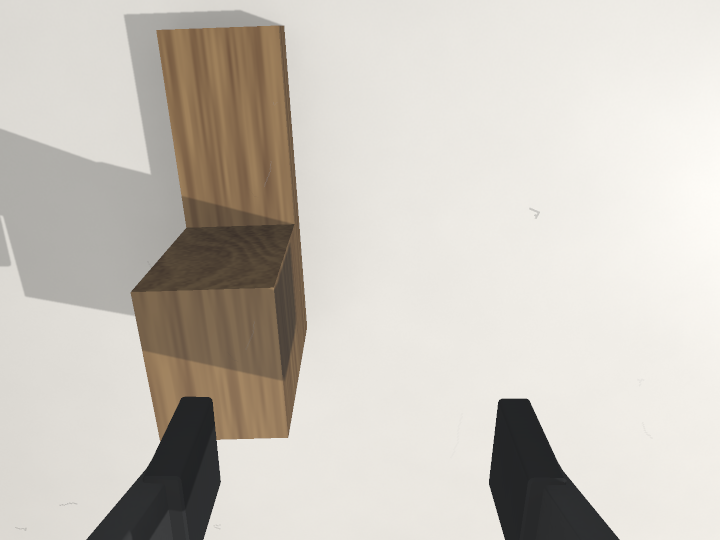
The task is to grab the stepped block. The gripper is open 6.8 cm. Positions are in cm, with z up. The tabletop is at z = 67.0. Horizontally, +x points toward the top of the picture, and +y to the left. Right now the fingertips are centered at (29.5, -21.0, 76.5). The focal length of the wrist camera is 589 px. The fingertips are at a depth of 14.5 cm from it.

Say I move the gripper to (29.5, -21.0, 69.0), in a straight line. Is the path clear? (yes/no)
no

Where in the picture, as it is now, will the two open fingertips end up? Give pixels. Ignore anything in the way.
(262, 308) and (449, 309)

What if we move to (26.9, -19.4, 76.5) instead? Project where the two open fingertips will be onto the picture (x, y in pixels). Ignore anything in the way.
(165, 521) and (424, 522)

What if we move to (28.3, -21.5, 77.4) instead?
(236, 504) and (519, 505)
